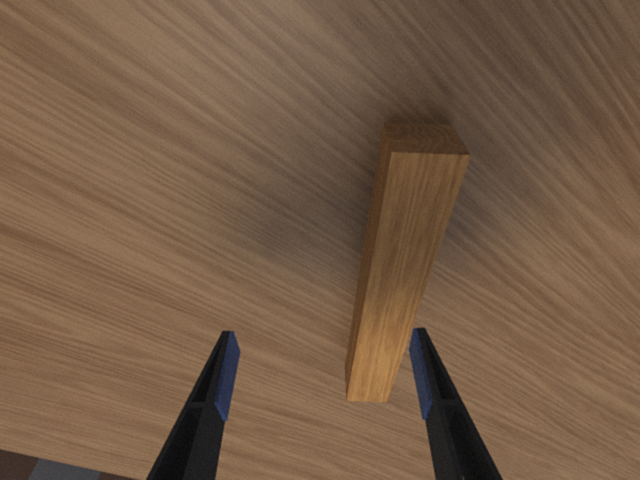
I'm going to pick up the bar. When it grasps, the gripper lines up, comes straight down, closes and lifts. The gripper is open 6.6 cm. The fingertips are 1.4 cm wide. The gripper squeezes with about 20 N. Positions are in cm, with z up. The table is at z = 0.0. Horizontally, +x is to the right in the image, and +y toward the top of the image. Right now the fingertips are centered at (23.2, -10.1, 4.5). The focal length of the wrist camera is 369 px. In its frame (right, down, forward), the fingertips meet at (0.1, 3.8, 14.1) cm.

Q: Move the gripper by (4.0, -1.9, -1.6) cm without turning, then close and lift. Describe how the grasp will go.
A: The fingers miss it, and close on air.

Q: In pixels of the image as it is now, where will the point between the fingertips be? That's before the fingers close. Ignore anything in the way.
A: (413, 334)

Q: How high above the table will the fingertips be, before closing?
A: 3.0 cm

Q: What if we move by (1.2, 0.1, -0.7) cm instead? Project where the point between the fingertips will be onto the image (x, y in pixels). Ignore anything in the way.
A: (355, 322)

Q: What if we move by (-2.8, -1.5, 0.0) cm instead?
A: (254, 360)

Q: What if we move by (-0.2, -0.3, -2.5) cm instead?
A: (320, 294)

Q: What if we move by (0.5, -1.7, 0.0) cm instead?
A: (335, 364)

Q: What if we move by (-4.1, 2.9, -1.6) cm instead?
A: (211, 255)

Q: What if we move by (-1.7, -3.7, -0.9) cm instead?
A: (286, 369)

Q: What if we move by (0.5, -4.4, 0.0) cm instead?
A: (334, 395)
